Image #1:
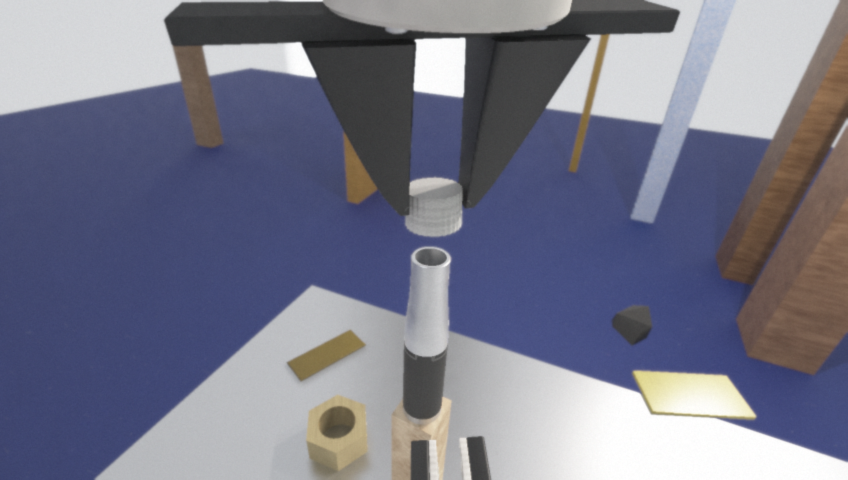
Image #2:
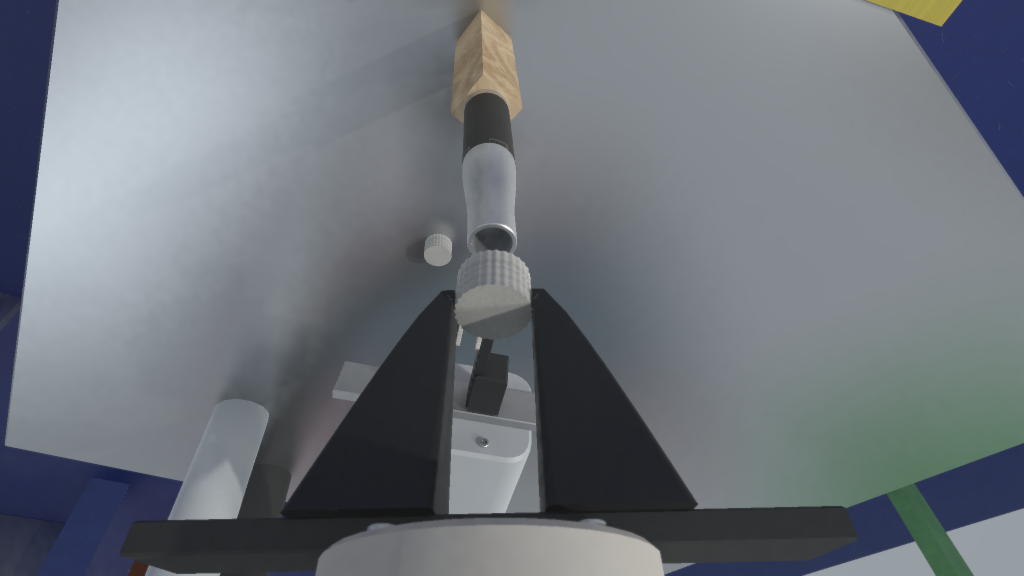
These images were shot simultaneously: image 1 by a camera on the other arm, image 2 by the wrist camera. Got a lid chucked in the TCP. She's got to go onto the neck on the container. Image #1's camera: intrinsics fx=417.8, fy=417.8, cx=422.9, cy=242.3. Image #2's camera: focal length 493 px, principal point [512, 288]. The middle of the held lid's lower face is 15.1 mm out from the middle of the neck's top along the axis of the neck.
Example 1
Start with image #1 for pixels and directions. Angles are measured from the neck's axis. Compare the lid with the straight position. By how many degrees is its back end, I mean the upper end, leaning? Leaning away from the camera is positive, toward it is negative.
+2°
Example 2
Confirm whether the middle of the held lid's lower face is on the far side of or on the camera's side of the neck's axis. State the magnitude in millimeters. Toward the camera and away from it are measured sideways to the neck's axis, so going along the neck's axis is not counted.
camera's side, 0.3 mm
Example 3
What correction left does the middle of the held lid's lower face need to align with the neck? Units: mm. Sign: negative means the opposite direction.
0.2
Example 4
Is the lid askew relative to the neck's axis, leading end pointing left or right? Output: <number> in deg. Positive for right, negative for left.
3
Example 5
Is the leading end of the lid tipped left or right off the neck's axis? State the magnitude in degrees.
right, 3 deg
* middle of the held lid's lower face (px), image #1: [433, 223]
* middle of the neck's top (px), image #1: [430, 256]
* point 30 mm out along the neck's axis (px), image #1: [435, 186]
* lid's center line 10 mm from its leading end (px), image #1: [433, 198]
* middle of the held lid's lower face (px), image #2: [493, 278]
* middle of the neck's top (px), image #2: [492, 243]
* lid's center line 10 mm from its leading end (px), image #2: [493, 302]
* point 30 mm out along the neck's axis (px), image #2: [495, 316]
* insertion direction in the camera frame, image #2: [-0.06, -0.70, 0.71]
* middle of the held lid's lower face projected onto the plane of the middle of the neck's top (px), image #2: [492, 244]
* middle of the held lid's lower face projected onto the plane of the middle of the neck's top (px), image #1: [431, 257]
